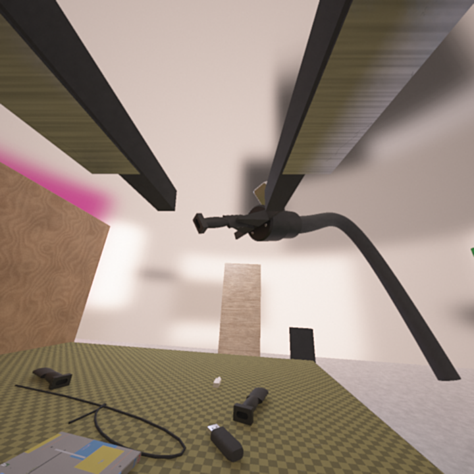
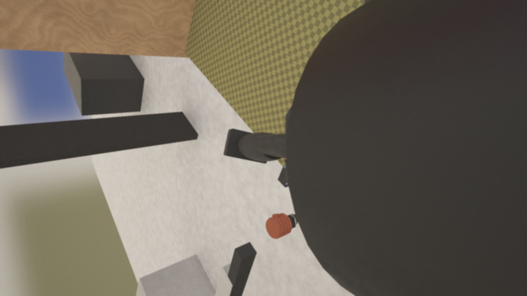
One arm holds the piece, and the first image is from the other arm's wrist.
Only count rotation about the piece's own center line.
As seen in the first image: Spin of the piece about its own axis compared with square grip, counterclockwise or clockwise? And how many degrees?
12° counterclockwise
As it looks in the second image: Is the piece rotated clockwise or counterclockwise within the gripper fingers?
Clockwise
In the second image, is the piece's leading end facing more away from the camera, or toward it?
Away
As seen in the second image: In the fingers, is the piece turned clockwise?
Yes
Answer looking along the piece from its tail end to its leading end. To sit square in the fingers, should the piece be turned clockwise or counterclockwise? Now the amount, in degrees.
12° counterclockwise
